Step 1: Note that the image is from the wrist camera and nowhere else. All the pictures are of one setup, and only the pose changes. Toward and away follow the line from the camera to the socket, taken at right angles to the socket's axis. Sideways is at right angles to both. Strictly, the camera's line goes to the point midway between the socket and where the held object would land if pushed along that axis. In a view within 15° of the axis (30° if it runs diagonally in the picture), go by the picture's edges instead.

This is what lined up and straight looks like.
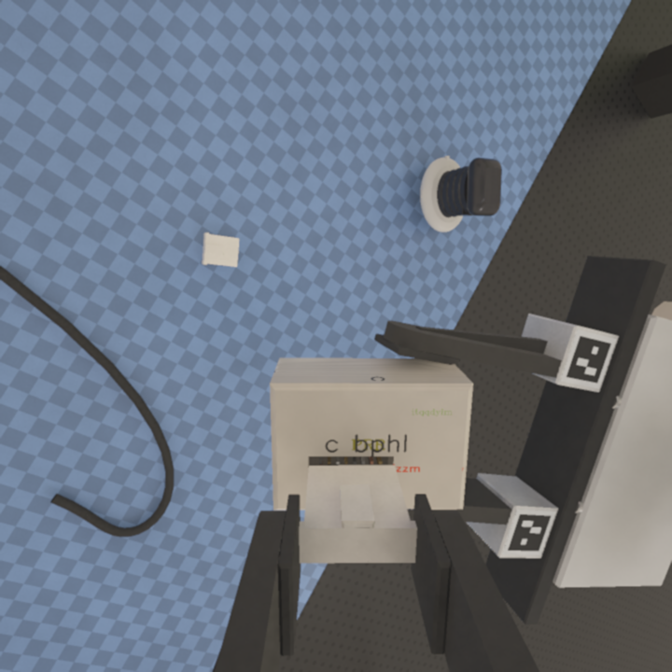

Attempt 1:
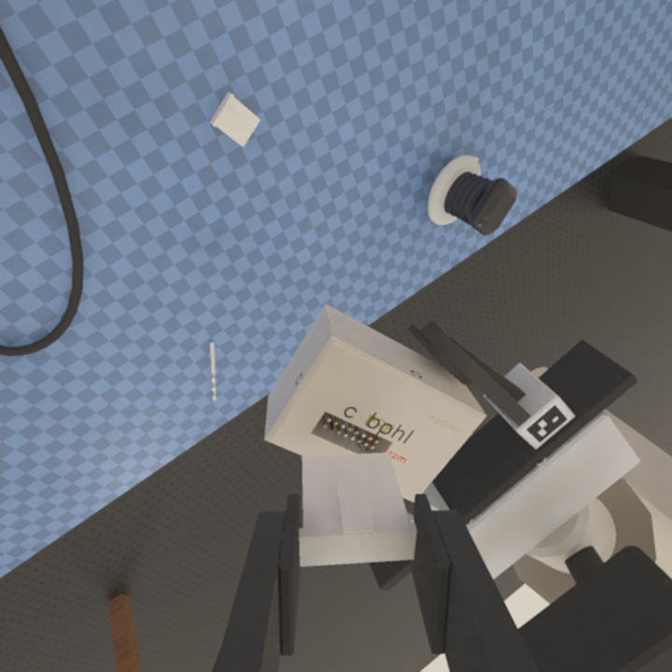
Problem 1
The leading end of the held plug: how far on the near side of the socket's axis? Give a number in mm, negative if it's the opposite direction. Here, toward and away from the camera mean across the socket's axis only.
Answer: 1.4
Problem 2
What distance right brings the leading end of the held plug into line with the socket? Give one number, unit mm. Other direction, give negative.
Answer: 2.7
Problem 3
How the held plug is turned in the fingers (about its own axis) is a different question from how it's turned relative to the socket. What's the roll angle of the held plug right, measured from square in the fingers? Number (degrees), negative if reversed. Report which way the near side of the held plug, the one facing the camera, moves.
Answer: 0
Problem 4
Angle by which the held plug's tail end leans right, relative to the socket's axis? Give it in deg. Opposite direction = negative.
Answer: 0

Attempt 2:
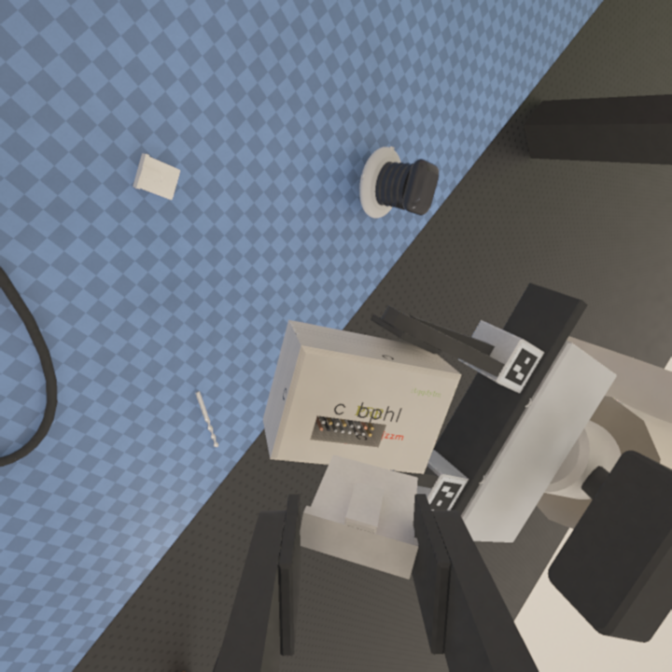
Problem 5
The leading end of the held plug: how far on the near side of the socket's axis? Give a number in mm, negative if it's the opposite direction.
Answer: -0.1
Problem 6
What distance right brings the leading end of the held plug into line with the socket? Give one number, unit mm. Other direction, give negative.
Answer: 0.1
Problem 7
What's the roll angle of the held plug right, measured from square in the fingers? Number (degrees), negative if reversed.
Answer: 10
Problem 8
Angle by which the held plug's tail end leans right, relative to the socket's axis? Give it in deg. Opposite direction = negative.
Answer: -21

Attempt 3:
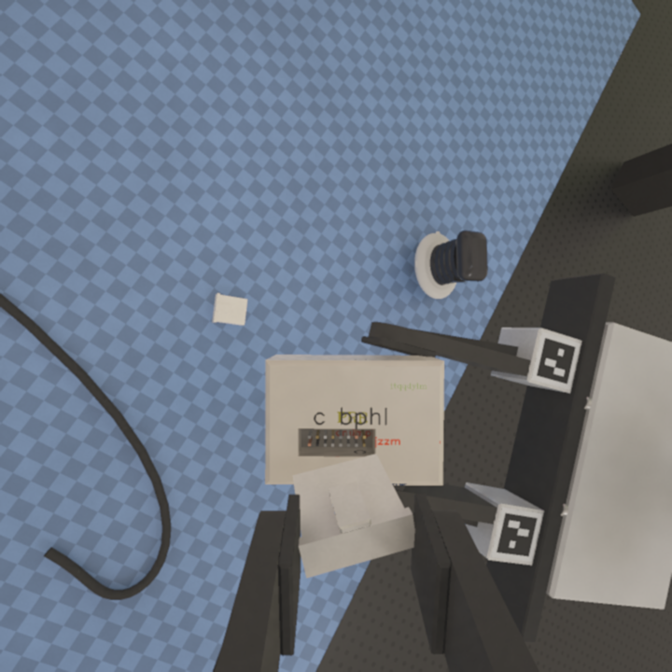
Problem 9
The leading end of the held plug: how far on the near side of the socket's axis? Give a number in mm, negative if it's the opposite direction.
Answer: -4.0
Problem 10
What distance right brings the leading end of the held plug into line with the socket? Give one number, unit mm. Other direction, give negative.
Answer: -0.1
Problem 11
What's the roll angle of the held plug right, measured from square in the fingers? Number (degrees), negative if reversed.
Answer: -11
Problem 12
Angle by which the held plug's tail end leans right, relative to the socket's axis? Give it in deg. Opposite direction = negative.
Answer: 10

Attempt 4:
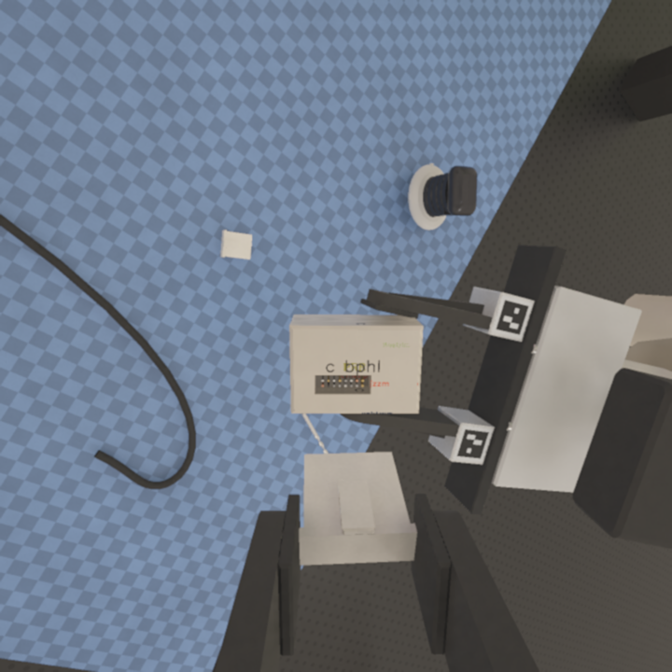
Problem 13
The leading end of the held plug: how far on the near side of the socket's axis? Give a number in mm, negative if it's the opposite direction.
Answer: 2.0
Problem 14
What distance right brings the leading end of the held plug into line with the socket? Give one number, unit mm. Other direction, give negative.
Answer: 0.6
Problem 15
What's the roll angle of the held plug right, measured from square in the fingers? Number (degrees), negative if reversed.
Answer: 0
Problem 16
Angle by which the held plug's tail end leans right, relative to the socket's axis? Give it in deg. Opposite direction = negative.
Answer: 2

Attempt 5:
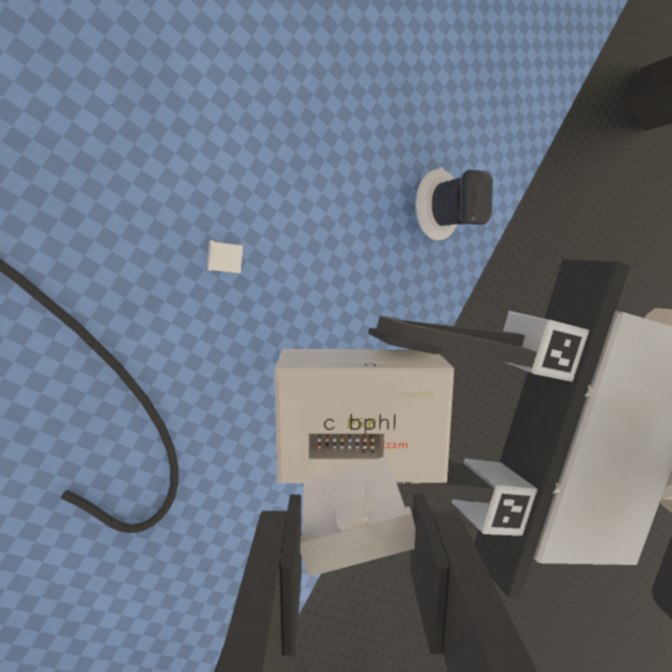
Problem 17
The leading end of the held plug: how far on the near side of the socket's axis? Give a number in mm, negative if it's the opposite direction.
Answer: -0.1
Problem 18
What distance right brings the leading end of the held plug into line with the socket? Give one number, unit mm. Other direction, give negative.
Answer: 0.0
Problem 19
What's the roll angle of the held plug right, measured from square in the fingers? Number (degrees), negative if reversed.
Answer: -15
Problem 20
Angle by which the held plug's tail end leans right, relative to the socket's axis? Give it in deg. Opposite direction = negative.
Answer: 2

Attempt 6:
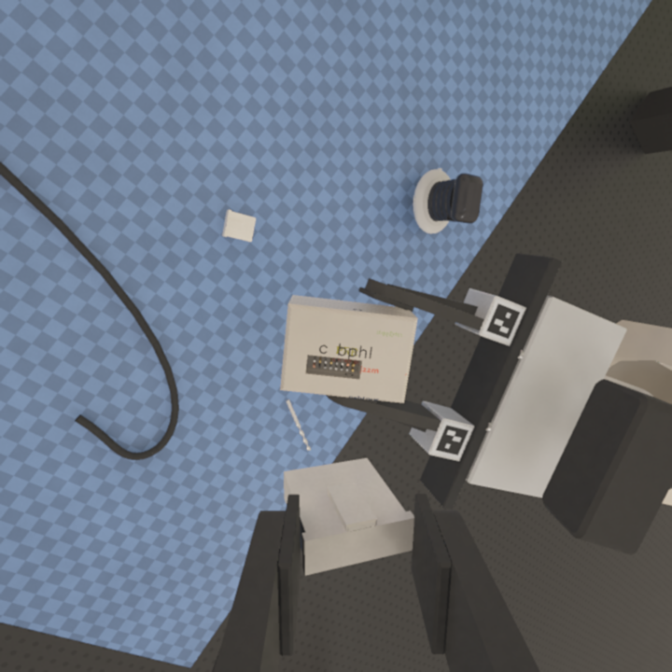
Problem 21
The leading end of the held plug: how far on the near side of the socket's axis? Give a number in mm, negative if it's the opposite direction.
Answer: -5.3
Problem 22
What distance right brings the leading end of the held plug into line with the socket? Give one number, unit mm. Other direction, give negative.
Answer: 2.4
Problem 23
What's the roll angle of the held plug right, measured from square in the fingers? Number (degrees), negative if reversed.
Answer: 0
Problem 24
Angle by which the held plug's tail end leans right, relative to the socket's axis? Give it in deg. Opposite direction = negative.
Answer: 17

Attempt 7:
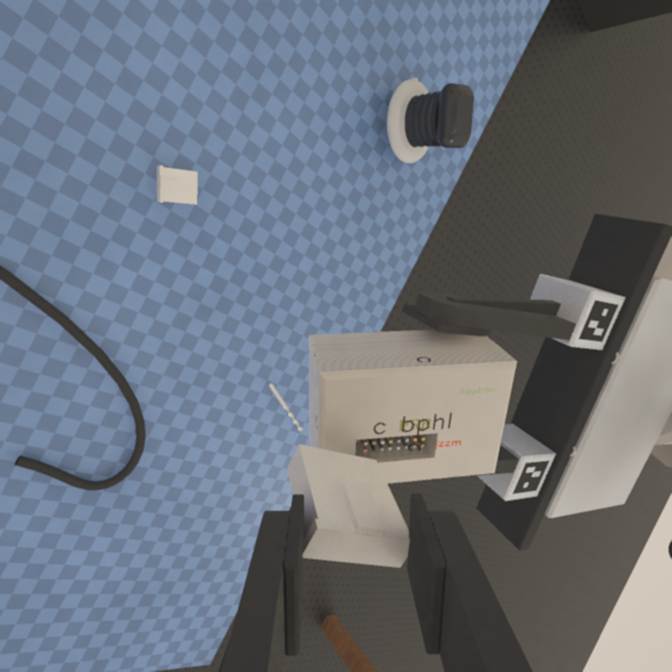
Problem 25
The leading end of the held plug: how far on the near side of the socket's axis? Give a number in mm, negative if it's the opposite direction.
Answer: 5.8
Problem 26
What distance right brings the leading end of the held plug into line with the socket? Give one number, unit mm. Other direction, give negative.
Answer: 14.7
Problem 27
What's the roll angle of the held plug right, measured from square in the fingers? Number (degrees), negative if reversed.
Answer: 25
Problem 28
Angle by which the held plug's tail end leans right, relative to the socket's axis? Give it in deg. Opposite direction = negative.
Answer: 3
